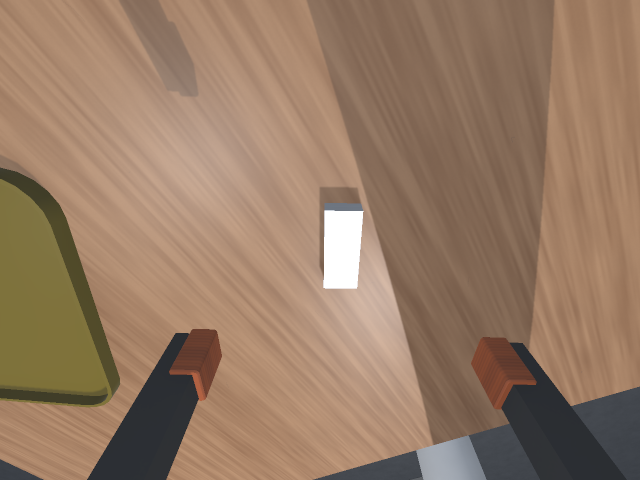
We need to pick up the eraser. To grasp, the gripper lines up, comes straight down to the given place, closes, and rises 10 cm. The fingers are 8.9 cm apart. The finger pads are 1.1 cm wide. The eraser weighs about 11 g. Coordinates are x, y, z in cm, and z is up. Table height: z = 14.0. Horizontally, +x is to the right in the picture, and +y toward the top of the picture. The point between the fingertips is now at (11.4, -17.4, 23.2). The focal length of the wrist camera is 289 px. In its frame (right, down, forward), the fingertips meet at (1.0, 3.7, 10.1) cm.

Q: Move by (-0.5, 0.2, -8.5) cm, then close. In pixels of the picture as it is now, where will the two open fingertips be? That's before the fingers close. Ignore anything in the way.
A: (257, 230) and (404, 234)

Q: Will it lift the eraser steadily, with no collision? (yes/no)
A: yes
